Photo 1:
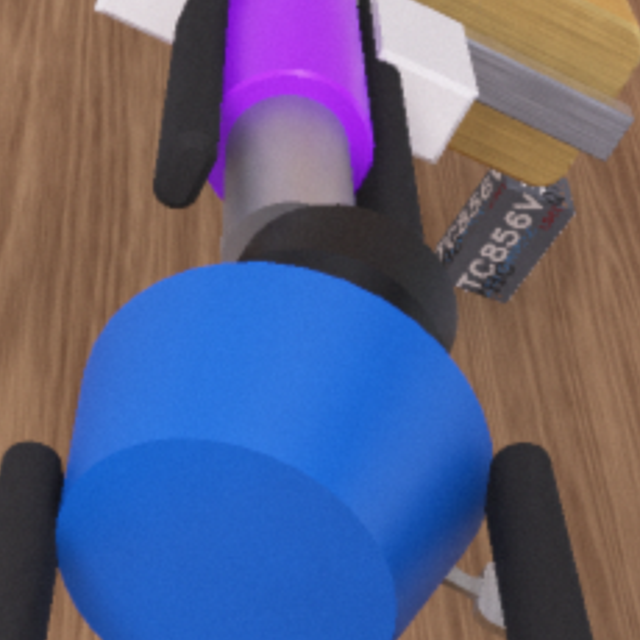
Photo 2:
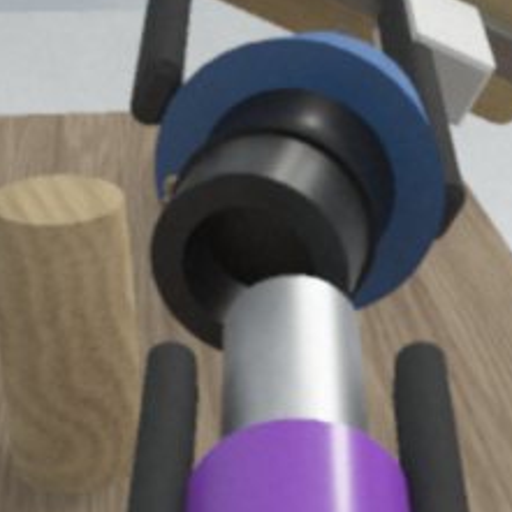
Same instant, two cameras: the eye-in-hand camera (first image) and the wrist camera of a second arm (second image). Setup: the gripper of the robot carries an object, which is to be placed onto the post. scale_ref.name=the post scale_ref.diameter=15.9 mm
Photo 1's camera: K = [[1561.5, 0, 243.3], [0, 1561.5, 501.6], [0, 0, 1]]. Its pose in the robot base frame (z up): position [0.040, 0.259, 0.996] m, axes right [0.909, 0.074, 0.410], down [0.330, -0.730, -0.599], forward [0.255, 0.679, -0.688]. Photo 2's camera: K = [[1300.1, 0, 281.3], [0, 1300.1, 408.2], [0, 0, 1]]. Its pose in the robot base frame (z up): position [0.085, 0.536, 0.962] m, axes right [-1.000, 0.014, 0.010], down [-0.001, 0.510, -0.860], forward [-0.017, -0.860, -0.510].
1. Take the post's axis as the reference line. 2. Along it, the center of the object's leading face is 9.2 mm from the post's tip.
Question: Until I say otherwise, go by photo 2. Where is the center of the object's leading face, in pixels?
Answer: (247, 271)

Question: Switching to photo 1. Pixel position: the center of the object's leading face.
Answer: (344, 306)

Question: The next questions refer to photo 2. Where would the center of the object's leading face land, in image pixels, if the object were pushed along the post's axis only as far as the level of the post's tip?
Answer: (247, 315)

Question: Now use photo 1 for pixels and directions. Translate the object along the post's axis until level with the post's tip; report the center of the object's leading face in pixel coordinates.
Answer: (340, 263)

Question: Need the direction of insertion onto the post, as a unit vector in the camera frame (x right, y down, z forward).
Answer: [0.01, -0.63, 0.78]

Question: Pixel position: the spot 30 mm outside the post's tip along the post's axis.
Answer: (294, 418)

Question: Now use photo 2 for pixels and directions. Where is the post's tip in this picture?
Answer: (291, 332)

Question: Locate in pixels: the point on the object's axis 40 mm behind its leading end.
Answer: (315, 151)

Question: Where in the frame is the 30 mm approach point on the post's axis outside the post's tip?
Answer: (287, 201)

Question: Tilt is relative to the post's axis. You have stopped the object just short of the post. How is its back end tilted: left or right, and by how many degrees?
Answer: Right, 14°

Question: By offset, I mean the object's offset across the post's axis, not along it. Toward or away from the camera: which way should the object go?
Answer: Away from the camera

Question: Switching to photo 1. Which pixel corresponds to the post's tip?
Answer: (290, 264)

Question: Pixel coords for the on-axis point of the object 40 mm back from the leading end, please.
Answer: (243, 535)

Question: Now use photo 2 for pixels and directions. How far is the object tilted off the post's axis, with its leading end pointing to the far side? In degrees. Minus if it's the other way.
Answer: -7

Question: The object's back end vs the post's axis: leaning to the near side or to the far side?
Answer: Far side

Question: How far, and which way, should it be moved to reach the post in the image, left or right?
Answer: 5.1 mm right
